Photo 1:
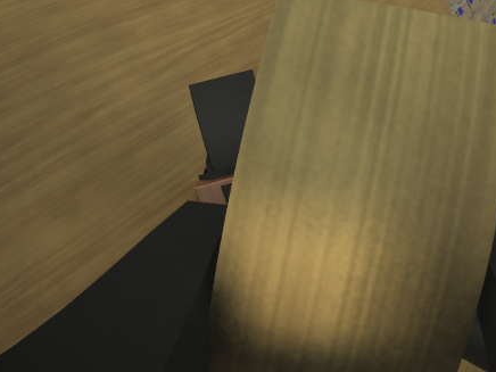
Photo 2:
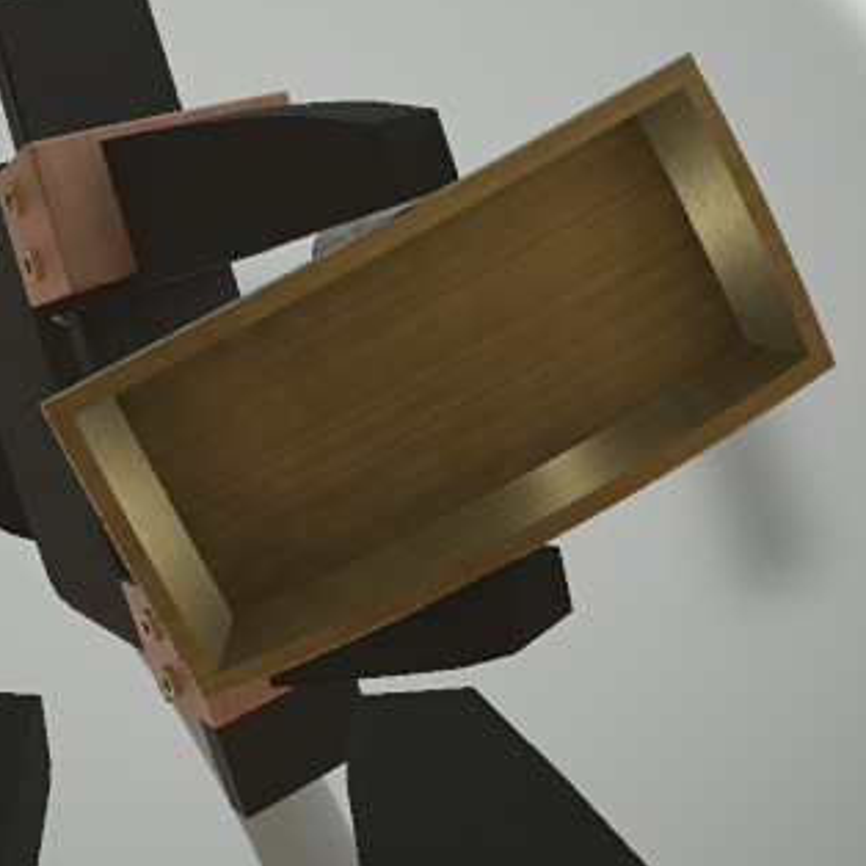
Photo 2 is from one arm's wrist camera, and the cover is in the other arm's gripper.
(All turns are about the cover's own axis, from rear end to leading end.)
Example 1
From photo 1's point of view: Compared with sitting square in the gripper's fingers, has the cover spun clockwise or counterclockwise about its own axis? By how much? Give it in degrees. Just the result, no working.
Clockwise, 11°
